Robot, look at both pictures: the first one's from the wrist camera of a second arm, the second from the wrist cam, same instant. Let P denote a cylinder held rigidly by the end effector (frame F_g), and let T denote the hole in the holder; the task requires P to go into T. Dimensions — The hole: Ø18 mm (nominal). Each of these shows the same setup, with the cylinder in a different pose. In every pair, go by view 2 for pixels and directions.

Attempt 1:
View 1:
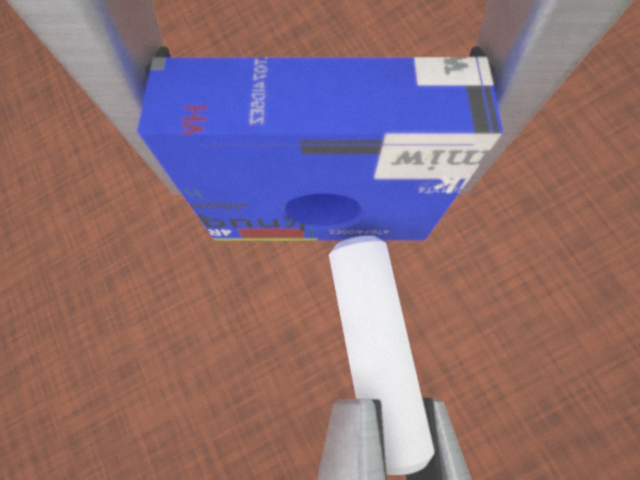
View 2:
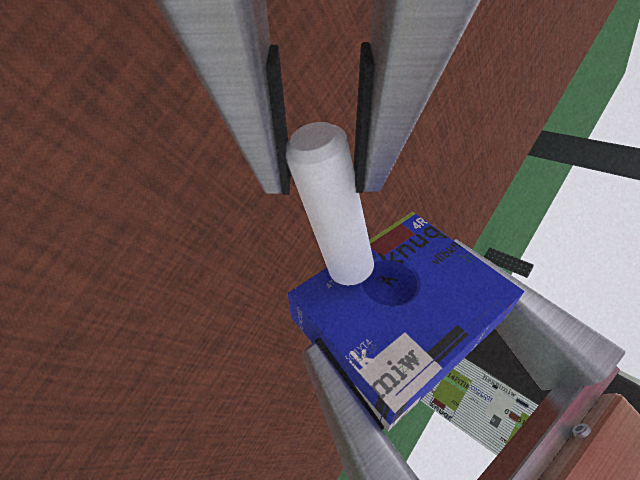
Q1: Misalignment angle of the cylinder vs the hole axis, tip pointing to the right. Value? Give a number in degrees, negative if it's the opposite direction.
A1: +12
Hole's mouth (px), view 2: [389, 280]
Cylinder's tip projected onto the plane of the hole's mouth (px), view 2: [351, 276]
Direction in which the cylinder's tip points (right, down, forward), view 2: [0.23, 0.63, 0.74]
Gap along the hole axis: 3.6 mm

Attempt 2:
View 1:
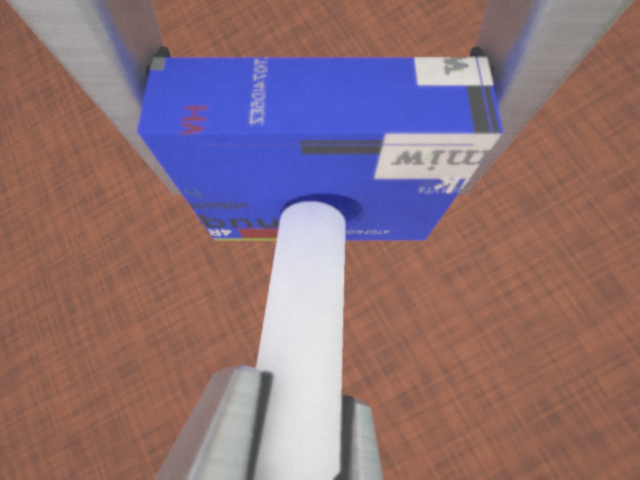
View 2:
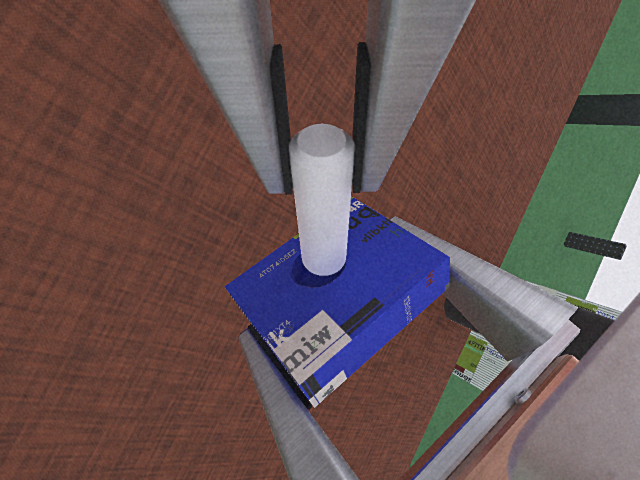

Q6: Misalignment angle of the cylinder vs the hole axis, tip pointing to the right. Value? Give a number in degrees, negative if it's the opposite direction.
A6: -9
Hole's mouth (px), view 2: [317, 263]
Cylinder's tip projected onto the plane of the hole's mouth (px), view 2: [325, 262]
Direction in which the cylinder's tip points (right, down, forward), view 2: [0.02, 0.55, 0.84]
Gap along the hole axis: 1.6 mm

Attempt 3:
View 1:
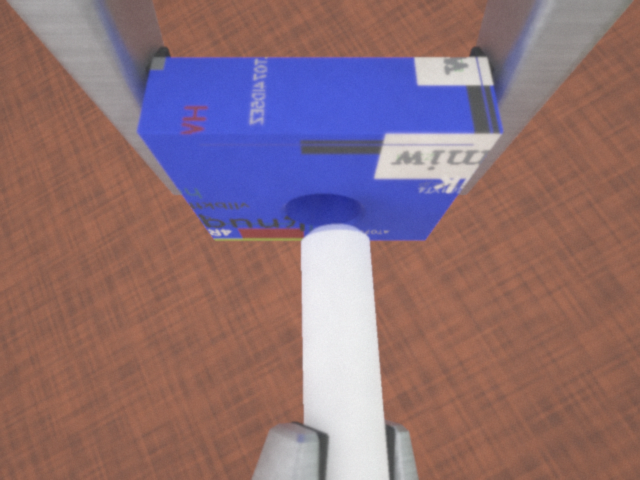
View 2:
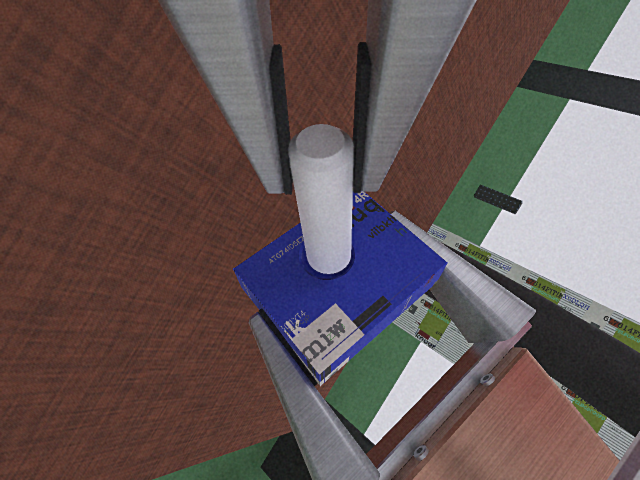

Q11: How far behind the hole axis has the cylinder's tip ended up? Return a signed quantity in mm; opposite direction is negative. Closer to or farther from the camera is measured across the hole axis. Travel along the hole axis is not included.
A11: -4.7

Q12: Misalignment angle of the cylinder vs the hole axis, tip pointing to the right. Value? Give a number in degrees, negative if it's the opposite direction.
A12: +2
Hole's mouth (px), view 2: [326, 254]
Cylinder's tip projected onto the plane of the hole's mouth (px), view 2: [329, 266]
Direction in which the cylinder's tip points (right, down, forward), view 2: [0.06, 0.53, 0.85]
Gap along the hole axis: 6.7 mm

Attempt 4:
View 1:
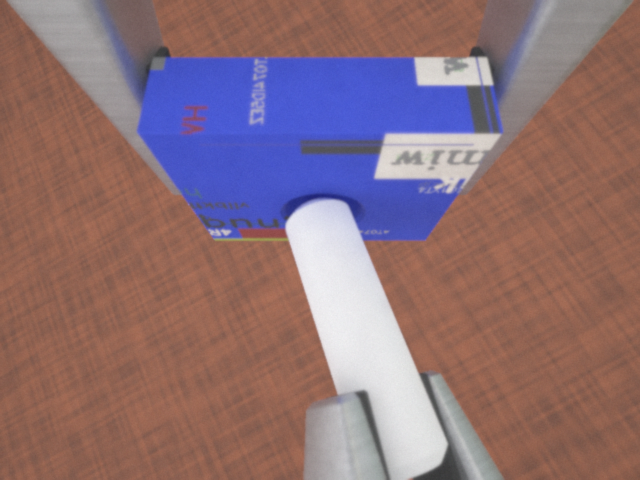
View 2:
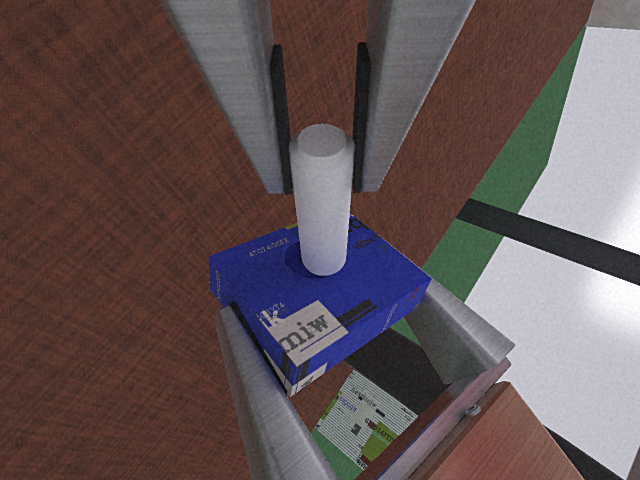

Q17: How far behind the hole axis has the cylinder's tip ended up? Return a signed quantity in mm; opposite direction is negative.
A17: -1.7

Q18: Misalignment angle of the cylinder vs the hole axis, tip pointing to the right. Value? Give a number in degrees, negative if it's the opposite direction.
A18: +7
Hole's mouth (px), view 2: [310, 256]
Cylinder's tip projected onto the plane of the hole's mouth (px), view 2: [323, 262]
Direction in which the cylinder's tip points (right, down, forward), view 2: [0.02, 0.55, 0.84]
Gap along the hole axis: 1.8 mm
